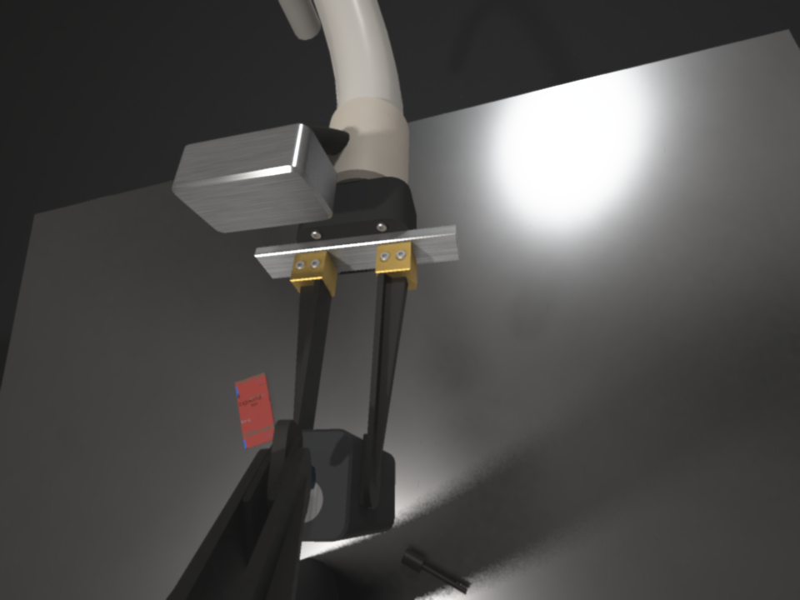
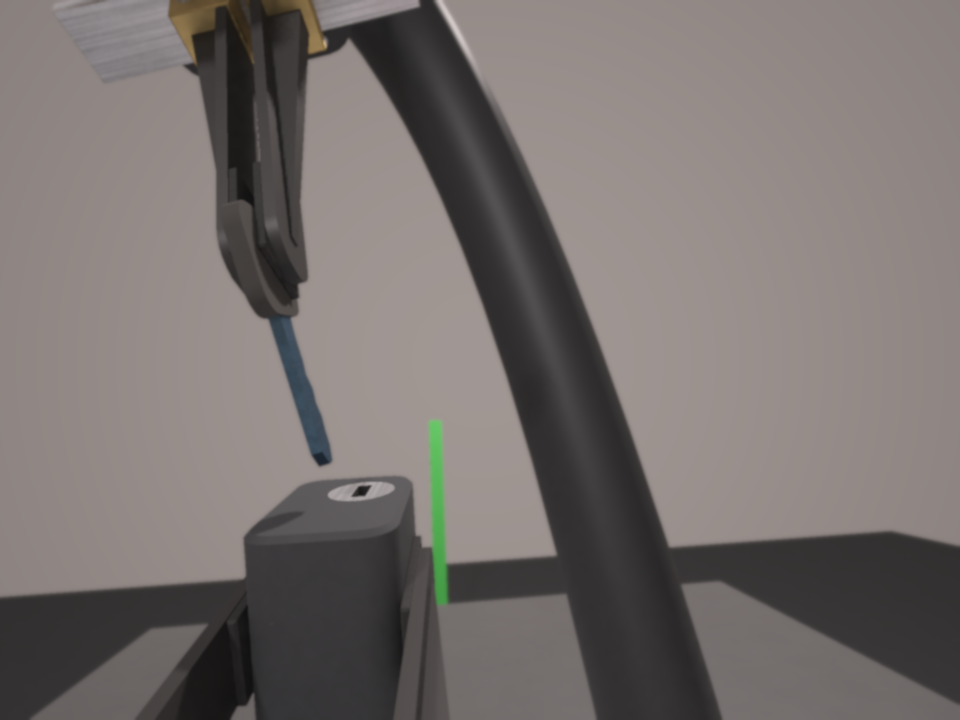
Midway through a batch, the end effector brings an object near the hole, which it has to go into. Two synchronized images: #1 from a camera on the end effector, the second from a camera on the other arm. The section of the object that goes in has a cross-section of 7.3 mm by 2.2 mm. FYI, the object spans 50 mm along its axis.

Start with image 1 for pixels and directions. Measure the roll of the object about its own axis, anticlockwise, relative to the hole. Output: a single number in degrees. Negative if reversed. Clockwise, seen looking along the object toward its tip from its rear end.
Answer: 2.0
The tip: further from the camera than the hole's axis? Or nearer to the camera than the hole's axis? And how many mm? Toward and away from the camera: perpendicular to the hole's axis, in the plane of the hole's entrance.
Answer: Nearer, 5 mm
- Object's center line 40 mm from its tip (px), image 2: (262, 260)
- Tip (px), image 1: (312, 480)
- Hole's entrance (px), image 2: (361, 491)
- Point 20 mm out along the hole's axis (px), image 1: (277, 499)
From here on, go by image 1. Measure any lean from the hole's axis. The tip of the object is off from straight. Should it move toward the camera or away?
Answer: toward
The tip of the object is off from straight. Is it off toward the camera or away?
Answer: away
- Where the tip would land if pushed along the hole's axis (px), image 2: (328, 501)
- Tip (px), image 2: (325, 464)
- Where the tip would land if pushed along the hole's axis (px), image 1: (320, 481)
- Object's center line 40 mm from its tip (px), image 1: (286, 466)
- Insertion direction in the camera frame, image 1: [0.20, 0.44, 0.88]
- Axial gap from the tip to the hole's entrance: 7 mm
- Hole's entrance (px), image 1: (304, 500)
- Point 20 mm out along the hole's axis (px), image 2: (355, 393)
